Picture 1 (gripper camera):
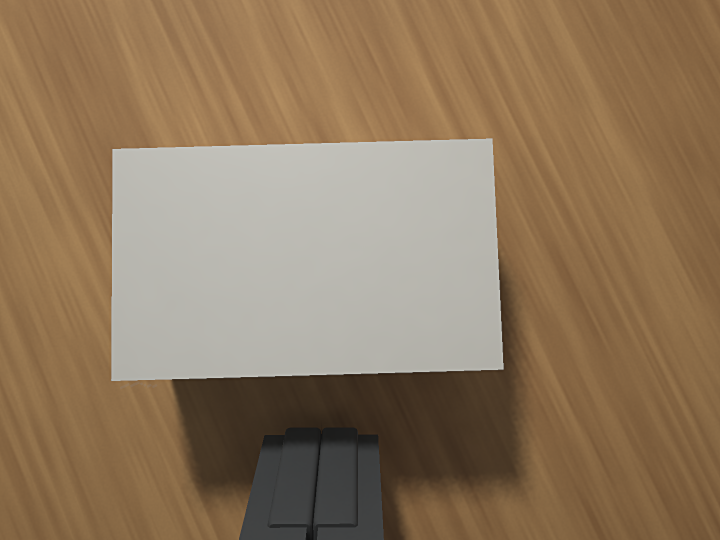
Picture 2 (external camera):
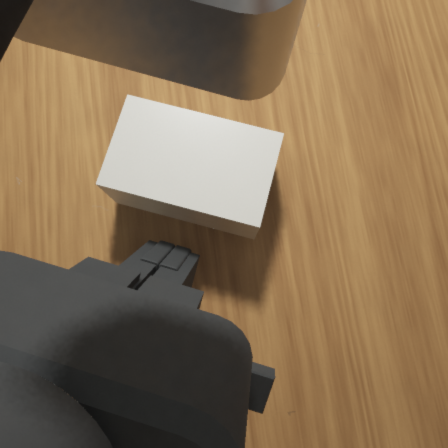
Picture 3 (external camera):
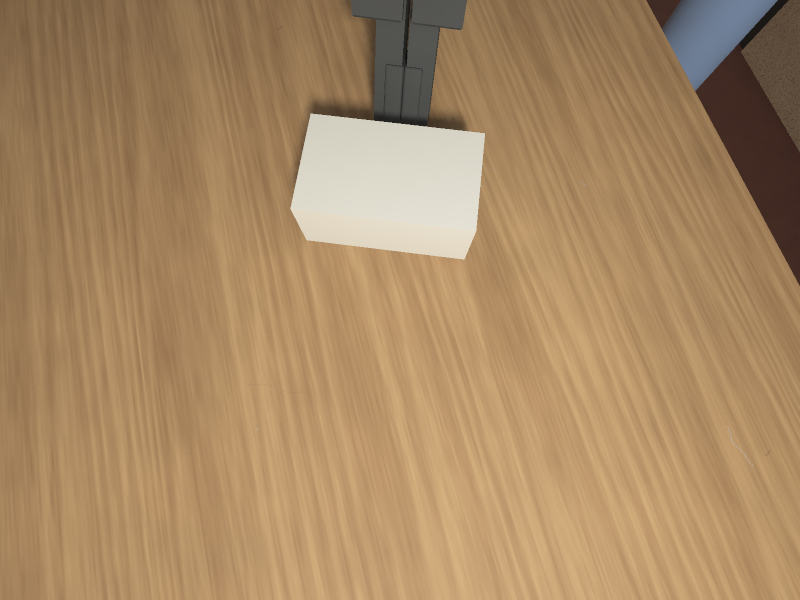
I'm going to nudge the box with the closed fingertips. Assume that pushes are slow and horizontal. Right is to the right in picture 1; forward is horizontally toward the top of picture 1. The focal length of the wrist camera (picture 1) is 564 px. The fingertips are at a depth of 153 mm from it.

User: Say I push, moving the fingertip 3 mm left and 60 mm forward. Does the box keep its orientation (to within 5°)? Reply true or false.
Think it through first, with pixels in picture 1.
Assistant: The push goes from (322, 461) to (313, 241).
In picture 1, it goes mostly up.
The center of mass is at (312, 264). Projected to the push's height, it's at (315, 268).
The push's line passes through the center of mass.
Pushing up, through the center of mass, slides it with almost no turn.
Answer: true
